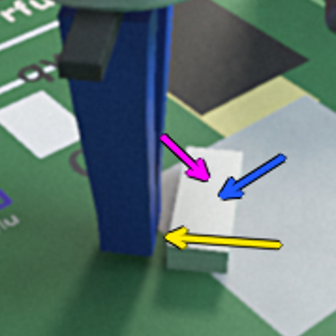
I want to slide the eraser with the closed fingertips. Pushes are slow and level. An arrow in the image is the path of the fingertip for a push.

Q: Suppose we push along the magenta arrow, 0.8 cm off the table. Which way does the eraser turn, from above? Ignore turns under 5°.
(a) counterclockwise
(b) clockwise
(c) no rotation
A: b
